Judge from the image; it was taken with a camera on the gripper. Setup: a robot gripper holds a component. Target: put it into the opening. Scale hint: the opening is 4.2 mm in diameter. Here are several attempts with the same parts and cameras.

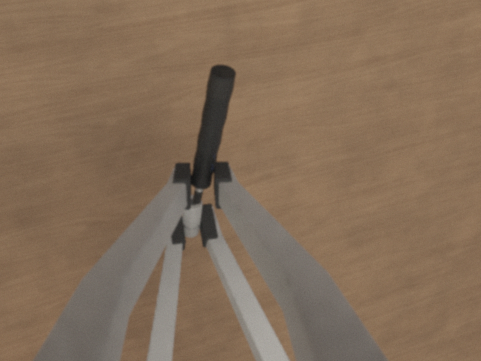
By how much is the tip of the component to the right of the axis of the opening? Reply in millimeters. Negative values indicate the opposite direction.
1.6

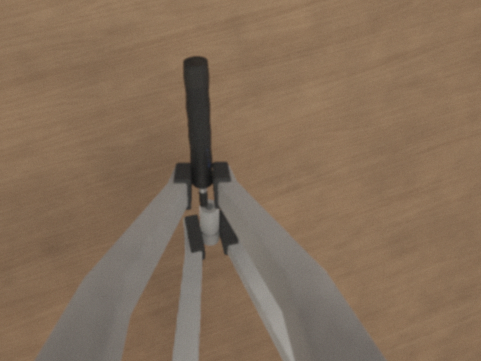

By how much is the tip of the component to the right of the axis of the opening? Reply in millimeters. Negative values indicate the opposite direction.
-2.3

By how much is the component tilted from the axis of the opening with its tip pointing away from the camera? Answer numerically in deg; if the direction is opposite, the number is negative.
-3

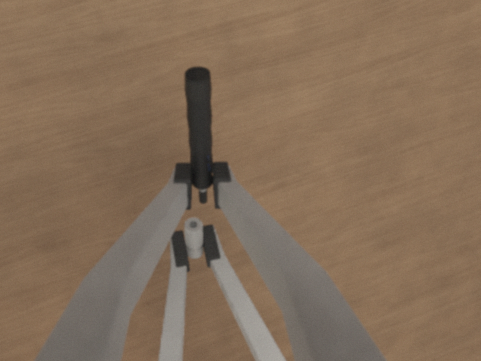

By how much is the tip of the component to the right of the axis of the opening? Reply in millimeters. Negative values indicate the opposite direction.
5.1

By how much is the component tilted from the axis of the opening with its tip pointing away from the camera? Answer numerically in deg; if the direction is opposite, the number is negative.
3

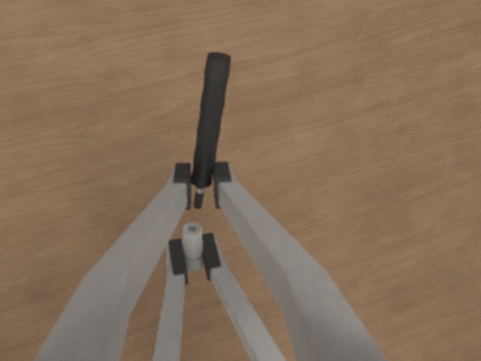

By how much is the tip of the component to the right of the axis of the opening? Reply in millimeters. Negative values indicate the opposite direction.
2.8

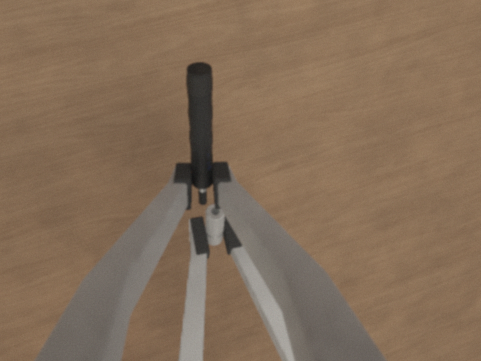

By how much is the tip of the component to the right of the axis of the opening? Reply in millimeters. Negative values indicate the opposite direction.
-5.8

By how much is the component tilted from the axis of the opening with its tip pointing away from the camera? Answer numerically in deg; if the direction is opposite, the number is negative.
-4
